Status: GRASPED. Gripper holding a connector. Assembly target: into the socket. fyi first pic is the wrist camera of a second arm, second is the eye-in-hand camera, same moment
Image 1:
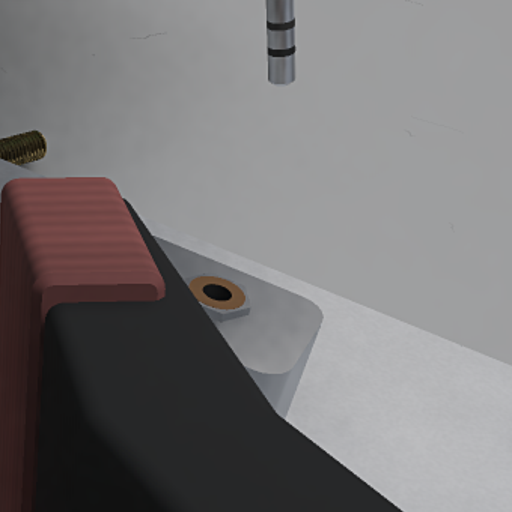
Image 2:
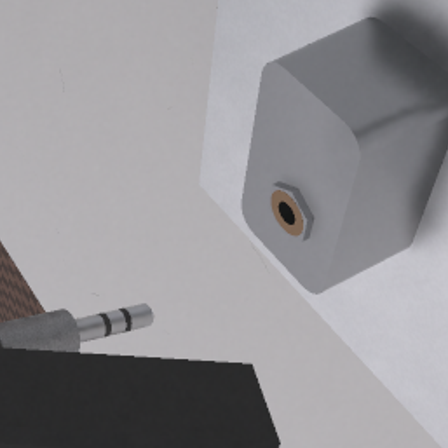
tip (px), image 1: (282, 82)
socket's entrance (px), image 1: (217, 292)
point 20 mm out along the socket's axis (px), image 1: (258, 167)
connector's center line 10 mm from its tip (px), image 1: (280, 8)
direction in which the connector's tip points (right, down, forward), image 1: [0.14, 0.83, 0.54]
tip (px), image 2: (149, 314)
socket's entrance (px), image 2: (286, 213)
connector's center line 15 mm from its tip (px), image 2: (61, 334)
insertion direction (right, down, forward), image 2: [0.89, -0.42, 0.18]
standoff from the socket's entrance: 29.5 mm
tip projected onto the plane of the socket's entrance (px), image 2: (313, 231)
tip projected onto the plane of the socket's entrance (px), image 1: (221, 269)
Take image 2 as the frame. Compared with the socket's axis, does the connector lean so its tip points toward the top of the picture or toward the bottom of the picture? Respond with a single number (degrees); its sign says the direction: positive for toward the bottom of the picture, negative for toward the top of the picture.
12
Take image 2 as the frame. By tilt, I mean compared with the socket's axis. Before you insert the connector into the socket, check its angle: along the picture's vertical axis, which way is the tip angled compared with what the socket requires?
Down
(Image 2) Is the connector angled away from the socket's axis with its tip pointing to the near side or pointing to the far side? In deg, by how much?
14 degrees to the far side
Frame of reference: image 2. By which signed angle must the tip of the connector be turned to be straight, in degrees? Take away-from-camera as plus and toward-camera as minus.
-14°
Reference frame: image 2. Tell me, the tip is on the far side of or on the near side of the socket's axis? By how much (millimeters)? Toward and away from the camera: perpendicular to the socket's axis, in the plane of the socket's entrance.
4.4 mm to the near side
